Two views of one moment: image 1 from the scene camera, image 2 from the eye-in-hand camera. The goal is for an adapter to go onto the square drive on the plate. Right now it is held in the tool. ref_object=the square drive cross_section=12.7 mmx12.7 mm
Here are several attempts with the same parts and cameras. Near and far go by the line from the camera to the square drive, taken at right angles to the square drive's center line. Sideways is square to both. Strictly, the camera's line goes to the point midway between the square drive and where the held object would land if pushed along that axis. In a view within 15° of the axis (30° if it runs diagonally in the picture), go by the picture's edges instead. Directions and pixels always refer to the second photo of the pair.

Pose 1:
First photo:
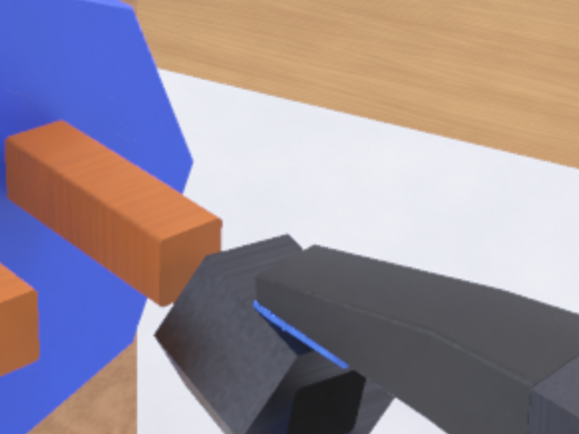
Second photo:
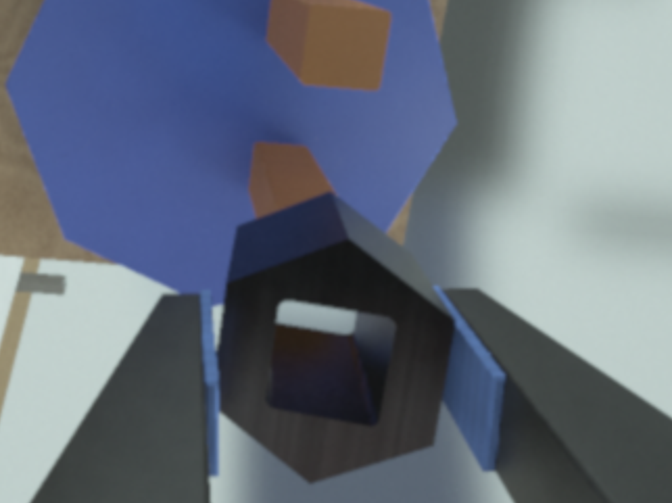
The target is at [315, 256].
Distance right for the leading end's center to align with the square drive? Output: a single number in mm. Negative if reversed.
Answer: 1.7
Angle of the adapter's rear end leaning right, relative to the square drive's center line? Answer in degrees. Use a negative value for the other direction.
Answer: -4

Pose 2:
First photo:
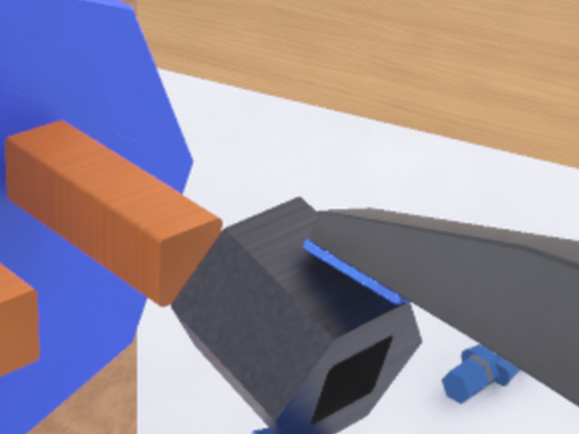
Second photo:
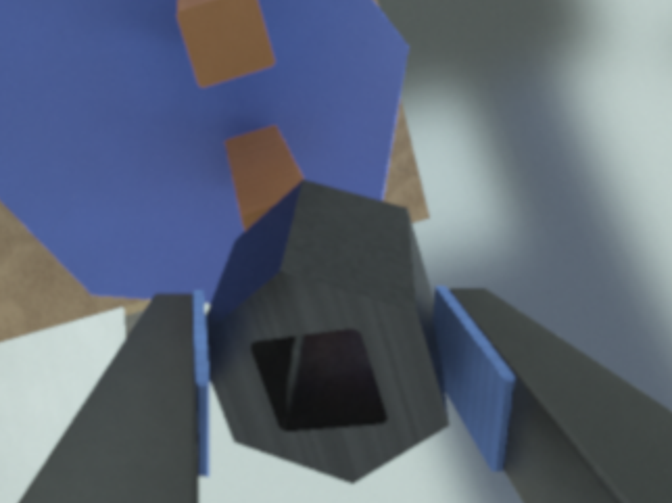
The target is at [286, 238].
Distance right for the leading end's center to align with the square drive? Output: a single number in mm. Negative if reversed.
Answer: -4.9
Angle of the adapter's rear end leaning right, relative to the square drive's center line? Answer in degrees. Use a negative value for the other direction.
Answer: -16

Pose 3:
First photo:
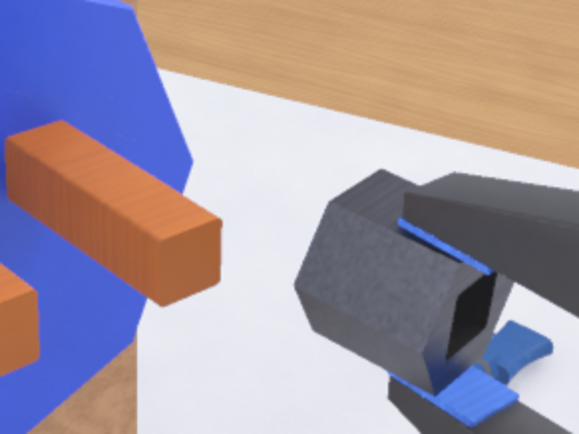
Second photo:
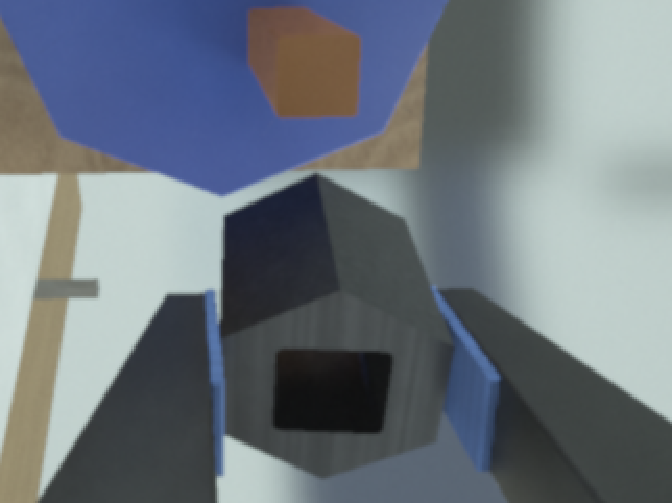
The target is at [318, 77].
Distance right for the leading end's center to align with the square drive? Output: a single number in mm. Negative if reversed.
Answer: 14.8
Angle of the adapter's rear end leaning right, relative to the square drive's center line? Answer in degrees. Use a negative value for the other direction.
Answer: -10

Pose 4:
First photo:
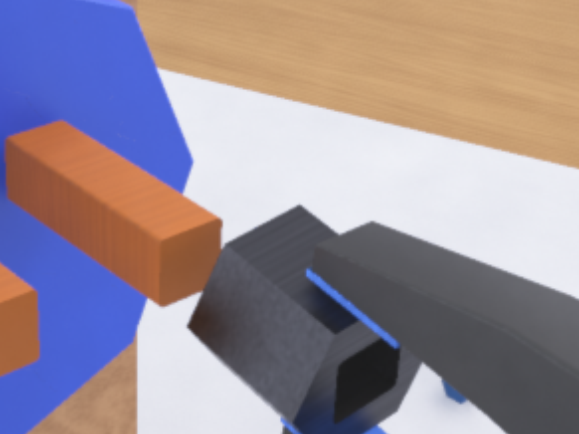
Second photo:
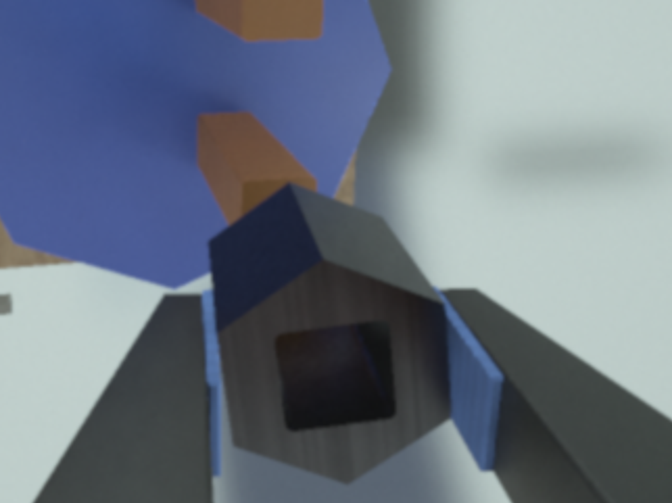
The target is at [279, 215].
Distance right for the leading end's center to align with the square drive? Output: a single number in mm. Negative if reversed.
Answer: 0.0
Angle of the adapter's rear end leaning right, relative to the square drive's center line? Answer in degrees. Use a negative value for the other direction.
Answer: -8

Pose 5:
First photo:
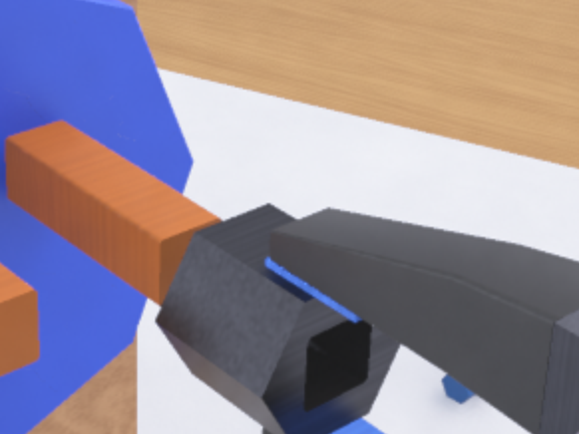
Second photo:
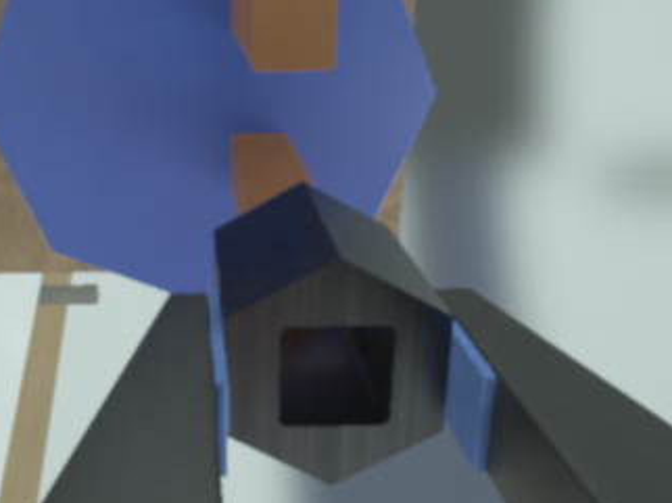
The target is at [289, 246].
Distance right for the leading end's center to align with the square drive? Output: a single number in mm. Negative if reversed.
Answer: 0.0
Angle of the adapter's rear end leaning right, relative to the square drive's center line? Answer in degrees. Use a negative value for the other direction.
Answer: 0
